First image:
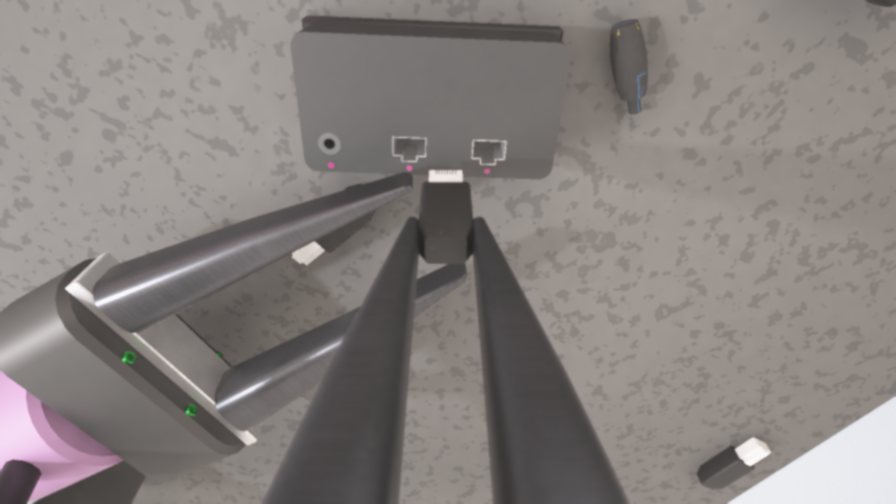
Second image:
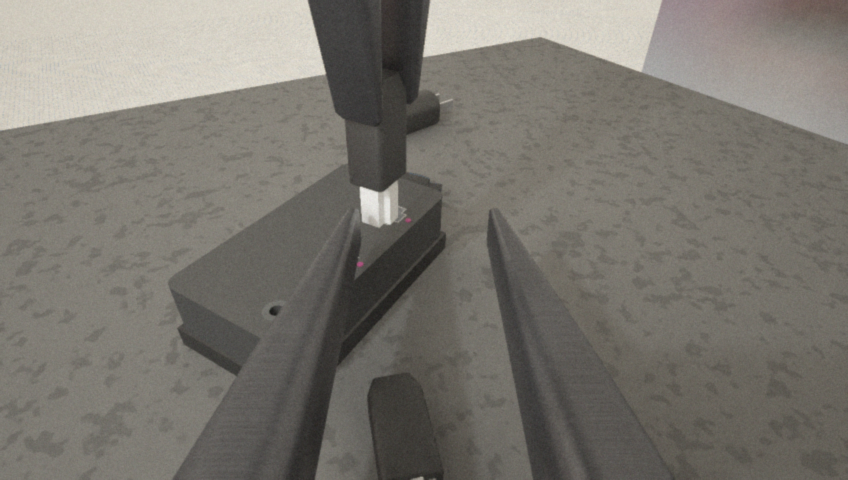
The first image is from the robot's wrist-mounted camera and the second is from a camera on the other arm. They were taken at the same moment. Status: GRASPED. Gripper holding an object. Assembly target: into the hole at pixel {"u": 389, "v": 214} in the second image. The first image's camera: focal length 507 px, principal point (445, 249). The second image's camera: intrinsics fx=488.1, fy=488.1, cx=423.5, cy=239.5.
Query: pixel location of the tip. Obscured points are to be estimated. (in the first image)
(445, 178)
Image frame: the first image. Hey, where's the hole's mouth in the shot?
(488, 149)
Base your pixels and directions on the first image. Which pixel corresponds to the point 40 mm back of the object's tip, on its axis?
(445, 236)
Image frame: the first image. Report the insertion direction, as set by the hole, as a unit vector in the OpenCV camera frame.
[0.00, -0.55, 0.83]
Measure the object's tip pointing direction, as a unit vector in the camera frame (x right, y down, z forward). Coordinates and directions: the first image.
[0.00, -0.55, 0.83]
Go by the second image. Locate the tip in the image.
(380, 216)
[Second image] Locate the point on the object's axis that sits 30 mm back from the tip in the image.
(377, 133)
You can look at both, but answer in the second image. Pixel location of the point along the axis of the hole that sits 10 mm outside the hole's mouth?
(388, 191)
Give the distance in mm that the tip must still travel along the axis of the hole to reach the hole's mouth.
10.6 mm
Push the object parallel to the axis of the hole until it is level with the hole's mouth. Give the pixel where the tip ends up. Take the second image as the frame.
(381, 241)
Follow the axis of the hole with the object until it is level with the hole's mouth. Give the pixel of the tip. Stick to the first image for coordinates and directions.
(445, 166)
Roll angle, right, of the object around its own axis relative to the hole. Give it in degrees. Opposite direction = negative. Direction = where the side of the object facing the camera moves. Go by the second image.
2.2
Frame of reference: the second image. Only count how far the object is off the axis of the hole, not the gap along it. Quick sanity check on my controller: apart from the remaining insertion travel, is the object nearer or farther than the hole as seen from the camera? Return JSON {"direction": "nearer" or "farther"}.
{"direction": "nearer"}
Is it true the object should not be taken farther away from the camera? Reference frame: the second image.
No
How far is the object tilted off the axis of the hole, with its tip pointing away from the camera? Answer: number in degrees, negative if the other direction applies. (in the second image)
-0.1
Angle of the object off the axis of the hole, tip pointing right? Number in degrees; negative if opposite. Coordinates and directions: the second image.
-0.1
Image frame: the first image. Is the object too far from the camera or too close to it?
Too far from the camera, by 5.0 mm.
